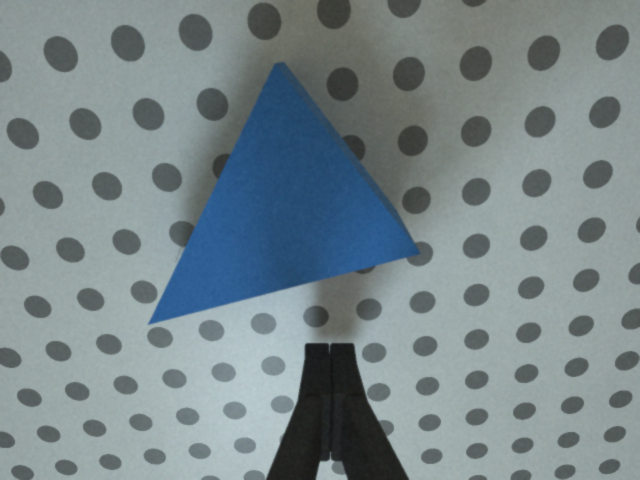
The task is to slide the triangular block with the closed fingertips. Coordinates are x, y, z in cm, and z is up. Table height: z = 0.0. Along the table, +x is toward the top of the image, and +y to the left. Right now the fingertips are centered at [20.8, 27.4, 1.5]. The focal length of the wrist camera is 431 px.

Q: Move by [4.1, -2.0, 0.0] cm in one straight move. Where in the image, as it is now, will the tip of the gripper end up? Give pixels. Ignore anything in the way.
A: [405, 247]

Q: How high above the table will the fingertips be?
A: 1.5 cm

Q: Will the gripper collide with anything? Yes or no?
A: Yes

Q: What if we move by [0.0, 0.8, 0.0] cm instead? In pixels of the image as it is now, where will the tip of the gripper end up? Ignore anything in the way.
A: [302, 375]
